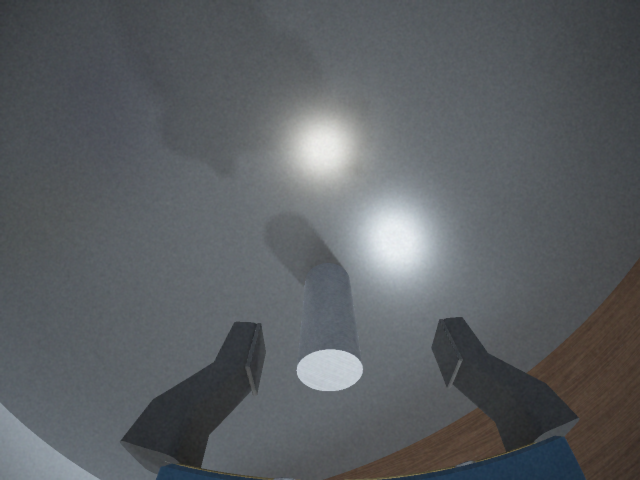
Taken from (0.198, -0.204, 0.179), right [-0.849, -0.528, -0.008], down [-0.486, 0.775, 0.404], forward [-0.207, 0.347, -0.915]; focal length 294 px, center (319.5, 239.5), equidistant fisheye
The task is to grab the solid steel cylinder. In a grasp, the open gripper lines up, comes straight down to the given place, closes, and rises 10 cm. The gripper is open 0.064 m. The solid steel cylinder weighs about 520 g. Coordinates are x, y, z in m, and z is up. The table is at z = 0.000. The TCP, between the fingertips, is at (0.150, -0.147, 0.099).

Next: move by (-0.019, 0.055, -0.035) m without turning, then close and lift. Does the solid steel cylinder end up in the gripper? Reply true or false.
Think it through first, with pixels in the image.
Open fingertips: (262, 367) and (373, 367)
Their height above the table: 0.065 m
Way in: clear.
The fingers overlap it by 0.018 m from their tips.
They meet a corner or a slope.
That's too steep for friction to hold.
Answer: false

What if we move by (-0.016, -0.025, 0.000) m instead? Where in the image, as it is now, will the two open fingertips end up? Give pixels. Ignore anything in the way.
(339, 311) and (503, 302)

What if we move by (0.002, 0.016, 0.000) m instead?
(242, 359) and (403, 358)

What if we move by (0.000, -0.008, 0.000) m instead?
(273, 324) and (449, 319)

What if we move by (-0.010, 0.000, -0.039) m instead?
(296, 291) and (424, 288)
